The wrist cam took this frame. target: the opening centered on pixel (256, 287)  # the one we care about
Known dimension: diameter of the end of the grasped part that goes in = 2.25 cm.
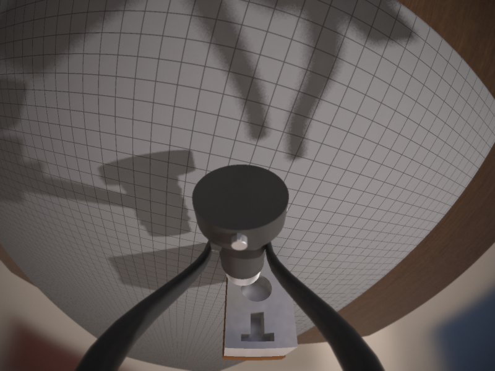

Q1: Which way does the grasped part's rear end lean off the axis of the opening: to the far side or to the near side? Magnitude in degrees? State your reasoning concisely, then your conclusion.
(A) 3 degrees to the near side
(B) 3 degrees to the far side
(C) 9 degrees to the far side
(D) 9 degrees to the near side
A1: If it were straight, the grasped part would be seen about 31° from end-on
It's seen about 28° from end-on
Its rear end leans 31 - 28 = 3° to the near side, so its leading end points to the far side
Answer: A

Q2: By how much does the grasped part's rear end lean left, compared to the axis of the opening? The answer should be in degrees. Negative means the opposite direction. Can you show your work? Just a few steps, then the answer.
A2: Leading end at [242, 271]
50 mm back along its center line: [241, 221]
If it were straight, that would be at [251, 219]
The difference has a component of 9.3 px left
At about 2.08 px/mm, that's 9.3 / 2.08 = 4.5 mm
Its rear end leans asin(4.5 / 50) = 5° that way, so its leading end points right
Answer: 5

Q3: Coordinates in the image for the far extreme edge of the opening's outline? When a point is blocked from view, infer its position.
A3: [259, 274]

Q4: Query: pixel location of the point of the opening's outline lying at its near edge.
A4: [253, 301]

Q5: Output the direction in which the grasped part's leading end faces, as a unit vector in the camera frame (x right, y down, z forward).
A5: [0.00, 0.77, 0.64]

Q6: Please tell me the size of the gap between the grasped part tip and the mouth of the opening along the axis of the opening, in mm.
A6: 23.7 mm

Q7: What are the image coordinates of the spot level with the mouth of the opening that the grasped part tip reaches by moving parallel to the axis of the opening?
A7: [240, 286]

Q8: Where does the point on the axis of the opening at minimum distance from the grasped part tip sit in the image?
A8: [261, 272]

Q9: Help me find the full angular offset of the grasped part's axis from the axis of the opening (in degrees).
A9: 6 degrees
